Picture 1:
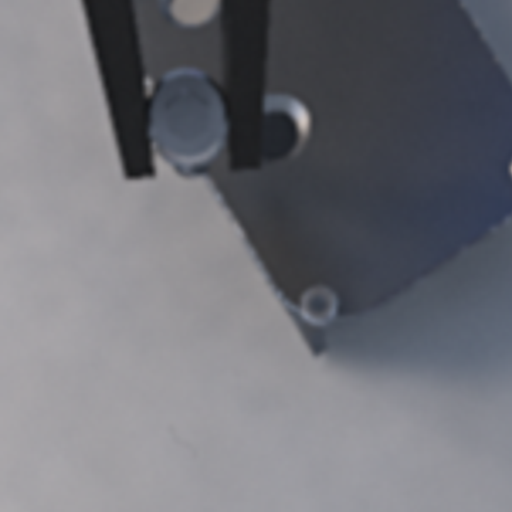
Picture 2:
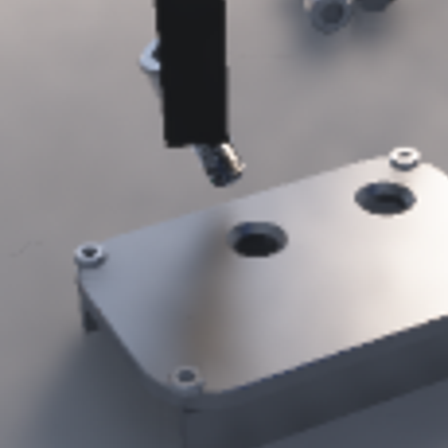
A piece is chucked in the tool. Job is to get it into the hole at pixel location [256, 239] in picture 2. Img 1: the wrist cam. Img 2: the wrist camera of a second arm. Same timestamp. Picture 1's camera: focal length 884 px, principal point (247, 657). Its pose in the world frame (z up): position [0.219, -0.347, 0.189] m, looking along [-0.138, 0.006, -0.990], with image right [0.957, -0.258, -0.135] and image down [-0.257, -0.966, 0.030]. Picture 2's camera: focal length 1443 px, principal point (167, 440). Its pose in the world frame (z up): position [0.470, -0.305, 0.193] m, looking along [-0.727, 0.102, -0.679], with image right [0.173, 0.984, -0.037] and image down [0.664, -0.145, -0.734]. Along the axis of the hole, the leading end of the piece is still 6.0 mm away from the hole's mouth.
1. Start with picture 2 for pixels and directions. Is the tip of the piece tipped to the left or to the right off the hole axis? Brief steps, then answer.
Tip at (227, 174)
10 mm back along its center line: (210, 140)
If it were straight, that would be at (226, 133)
The difference has a component of 16.3 px to the left
At about 4.79 px/mm, that's 16.3 / 4.79 = 3.4 mm
Its back end leans asin(3.4 / 10) = 20° that way, so its tip points to the right
=> Right
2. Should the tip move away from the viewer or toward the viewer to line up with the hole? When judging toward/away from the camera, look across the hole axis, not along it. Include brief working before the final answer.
Picture 2: tip at (227, 174), hole at (256, 239)
Picture 1: tip at (191, 155), hole at (274, 129)
Let g be the gap along the axis, d the offset away from picture 2's camera, and s the offset to the right in picture 2
s ≈ -6.1 mm
In picture 2 it looks 13.6 mm out along the axis: 0.82 g + 0.57 d + 0.01 s = 13.6
In picture 1 it looks -15.9 mm across the axis (right is positive): -0.99 d + 0.13 s = -15.9
Solving: g = 6.1 mm, d = 15.3 mm
=> Toward
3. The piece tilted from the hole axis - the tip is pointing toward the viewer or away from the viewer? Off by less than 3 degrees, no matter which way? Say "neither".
Away
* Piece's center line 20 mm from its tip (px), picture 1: (189, 134)
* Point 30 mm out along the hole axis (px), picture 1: (254, 21)
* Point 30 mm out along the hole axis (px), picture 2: (257, 111)
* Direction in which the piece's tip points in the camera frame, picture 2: [0.38, 0.58, 0.72]
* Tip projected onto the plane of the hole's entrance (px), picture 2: (227, 198)
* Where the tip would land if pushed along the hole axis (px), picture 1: (197, 172)
